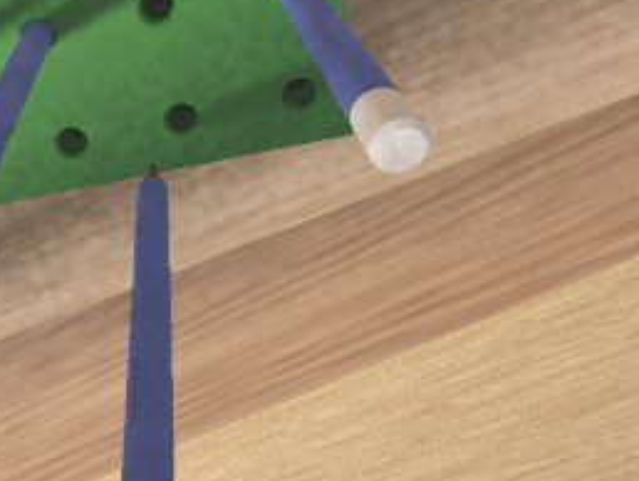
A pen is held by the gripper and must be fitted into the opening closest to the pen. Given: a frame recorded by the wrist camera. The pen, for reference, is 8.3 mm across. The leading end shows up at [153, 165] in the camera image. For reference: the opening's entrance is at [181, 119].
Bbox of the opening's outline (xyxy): [166, 105, 197, 133]
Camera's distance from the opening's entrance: 20.3 cm
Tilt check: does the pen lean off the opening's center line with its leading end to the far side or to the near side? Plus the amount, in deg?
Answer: 0°
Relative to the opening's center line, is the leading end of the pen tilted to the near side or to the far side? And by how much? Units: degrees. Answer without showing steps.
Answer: 0°
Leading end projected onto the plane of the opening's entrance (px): [153, 137]
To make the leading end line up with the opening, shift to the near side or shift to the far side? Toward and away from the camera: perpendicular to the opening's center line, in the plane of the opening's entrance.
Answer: Near side
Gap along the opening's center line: 17.7 mm
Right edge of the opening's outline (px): [197, 119]
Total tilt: 0°
